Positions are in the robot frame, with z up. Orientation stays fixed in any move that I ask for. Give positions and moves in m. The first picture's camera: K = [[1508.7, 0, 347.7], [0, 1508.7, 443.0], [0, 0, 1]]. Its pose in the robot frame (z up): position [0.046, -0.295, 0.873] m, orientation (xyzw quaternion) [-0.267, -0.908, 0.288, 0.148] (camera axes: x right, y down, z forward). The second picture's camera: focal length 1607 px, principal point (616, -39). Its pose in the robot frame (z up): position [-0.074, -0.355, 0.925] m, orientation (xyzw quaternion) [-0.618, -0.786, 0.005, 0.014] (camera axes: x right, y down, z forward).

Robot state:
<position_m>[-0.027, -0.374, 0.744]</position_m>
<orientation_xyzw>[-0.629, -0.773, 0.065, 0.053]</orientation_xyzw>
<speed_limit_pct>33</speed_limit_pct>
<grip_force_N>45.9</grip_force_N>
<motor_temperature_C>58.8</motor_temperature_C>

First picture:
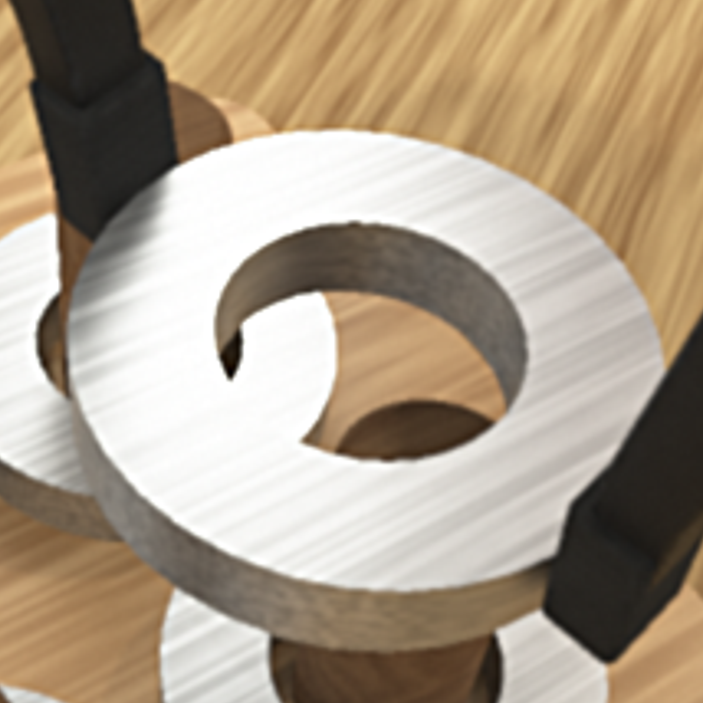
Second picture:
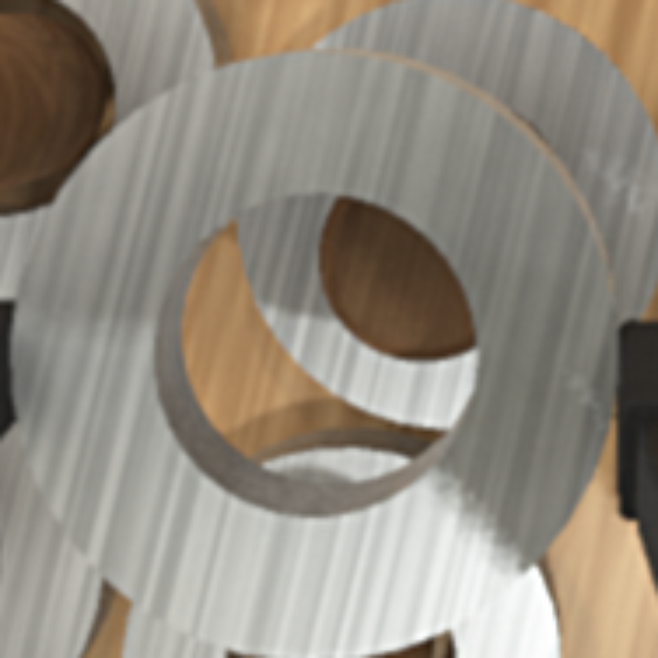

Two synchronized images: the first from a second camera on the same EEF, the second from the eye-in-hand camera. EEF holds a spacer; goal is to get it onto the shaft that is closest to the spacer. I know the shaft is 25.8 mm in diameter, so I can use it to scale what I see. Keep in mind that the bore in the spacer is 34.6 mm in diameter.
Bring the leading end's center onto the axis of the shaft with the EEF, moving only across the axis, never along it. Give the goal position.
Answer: [-0.035, -0.367, 0.744]
